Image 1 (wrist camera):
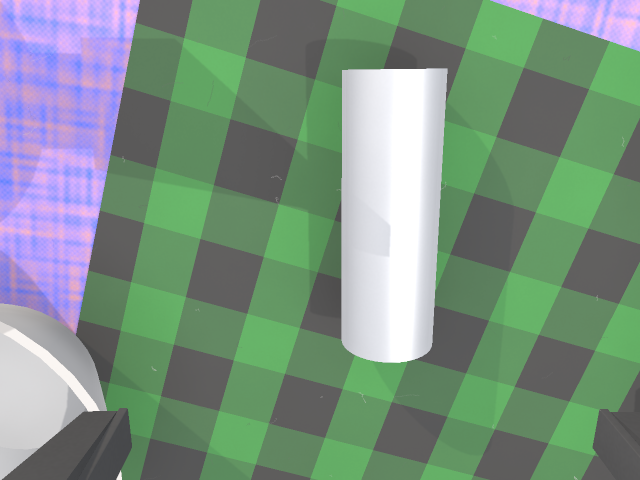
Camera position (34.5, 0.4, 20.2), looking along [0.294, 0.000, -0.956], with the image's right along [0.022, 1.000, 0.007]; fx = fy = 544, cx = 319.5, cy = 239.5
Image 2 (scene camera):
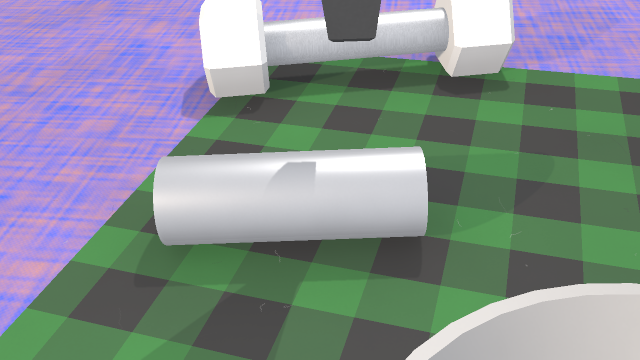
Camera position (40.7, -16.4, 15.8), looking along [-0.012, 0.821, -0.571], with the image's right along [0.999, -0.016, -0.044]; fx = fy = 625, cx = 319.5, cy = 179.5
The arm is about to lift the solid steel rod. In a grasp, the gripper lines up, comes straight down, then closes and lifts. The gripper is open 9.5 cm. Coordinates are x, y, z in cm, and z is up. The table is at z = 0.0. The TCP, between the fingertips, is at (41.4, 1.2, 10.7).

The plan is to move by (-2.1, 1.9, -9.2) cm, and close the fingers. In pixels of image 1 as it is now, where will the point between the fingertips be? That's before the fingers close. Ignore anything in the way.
(395, 213)

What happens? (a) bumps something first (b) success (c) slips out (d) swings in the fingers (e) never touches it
b
